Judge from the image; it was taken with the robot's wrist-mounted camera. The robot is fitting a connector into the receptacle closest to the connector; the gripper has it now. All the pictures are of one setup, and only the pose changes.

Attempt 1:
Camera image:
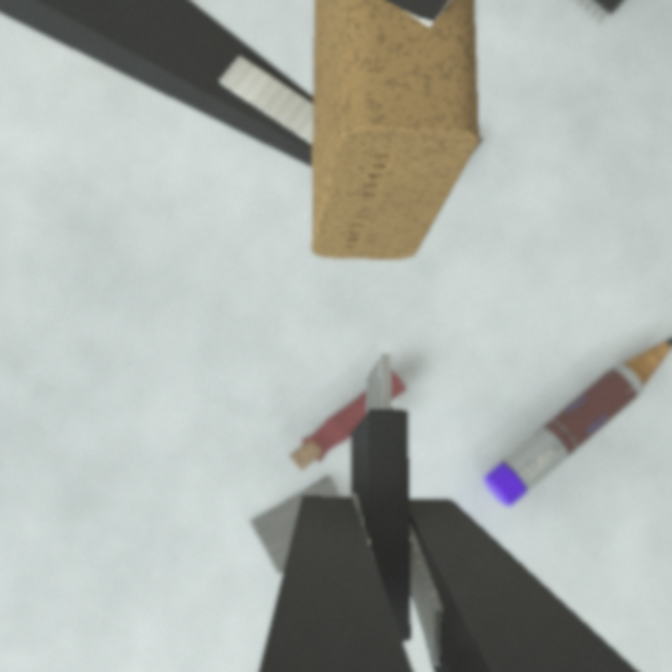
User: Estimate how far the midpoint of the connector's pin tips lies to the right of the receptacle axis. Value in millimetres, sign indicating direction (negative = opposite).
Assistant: 0.0
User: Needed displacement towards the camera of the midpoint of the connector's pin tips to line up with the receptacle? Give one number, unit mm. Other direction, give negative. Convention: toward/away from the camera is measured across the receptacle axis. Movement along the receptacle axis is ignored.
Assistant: 0.0
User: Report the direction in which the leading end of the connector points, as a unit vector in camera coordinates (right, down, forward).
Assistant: [0.02, -0.96, 0.26]

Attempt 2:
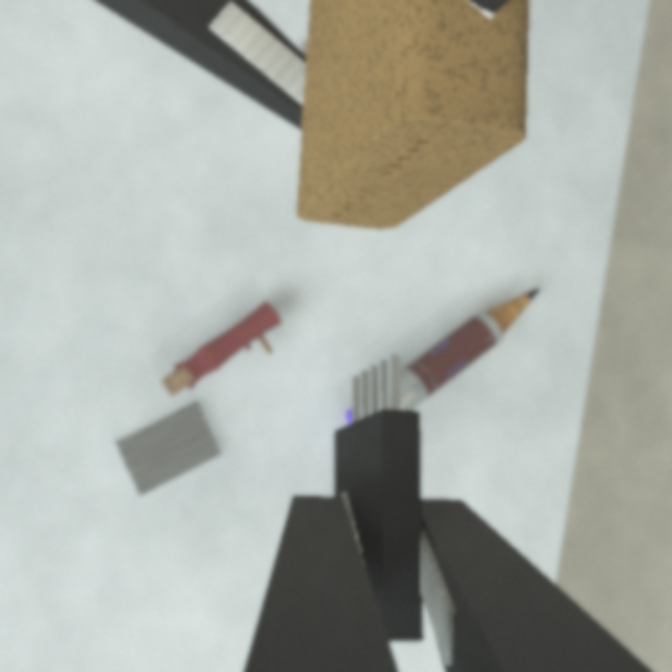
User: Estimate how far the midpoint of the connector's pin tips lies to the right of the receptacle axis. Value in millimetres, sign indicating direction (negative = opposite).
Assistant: -2.5
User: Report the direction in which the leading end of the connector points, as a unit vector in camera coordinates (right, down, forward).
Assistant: [0.02, -0.96, 0.26]
